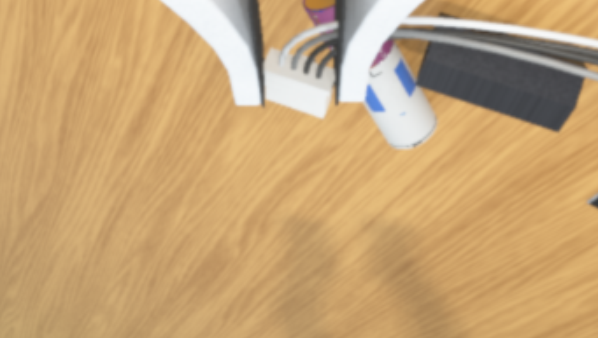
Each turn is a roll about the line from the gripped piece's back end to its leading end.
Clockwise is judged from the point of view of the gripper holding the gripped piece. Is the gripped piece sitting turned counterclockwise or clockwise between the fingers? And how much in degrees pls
Clockwise, 22 deg

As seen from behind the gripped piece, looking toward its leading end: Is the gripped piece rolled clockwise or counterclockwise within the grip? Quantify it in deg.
Clockwise, 22 deg
